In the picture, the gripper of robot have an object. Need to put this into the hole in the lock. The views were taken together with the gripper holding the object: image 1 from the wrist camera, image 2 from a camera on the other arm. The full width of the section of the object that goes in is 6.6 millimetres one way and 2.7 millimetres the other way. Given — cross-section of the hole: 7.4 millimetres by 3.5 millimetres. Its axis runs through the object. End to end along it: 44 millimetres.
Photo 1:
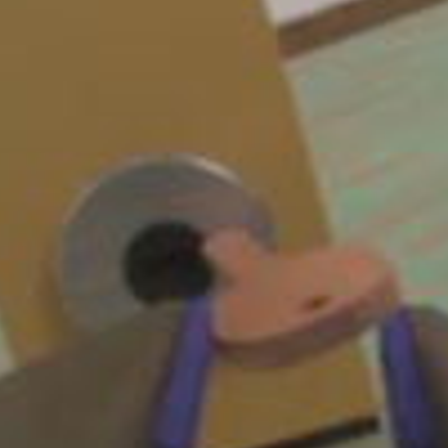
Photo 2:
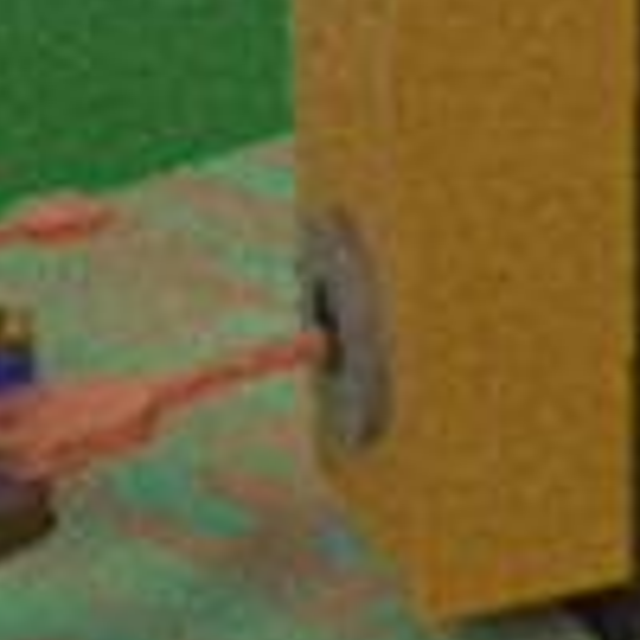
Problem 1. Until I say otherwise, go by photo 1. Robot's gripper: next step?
Swing the object's rear end 13.4° to the left and 3.4° away from the viewer, pivoting on its tip. Turn it 4.6° clockwise, as seen from its rear end. Shift the object 7.0 mm to the left and 3.9 mm away from the viewer. Then push it straight in.

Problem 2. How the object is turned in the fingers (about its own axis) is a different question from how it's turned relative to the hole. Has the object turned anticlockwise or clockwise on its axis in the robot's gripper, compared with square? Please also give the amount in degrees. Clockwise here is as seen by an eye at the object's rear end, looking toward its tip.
21.5° anticlockwise

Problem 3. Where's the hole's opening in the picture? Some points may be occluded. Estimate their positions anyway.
(169, 266)

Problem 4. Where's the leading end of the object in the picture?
(222, 242)

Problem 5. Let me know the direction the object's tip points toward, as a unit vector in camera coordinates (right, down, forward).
[-0.32, -0.18, 0.93]

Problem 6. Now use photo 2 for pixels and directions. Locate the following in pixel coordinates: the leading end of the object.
(324, 341)

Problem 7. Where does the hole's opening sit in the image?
(327, 328)

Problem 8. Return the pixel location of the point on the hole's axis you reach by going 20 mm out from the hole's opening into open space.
(166, 355)

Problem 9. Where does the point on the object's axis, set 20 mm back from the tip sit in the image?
(171, 387)

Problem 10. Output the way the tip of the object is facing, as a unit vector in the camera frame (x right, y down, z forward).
[0.79, -0.31, 0.53]

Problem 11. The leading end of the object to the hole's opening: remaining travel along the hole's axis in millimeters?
2.4 mm

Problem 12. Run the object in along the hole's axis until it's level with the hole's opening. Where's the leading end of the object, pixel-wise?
(344, 338)

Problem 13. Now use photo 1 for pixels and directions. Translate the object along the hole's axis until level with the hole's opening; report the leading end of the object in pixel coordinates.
(222, 238)

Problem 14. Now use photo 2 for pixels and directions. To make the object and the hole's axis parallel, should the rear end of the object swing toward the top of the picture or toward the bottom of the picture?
Up

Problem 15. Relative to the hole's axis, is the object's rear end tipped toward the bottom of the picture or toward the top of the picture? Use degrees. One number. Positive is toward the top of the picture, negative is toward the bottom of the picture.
-6.0
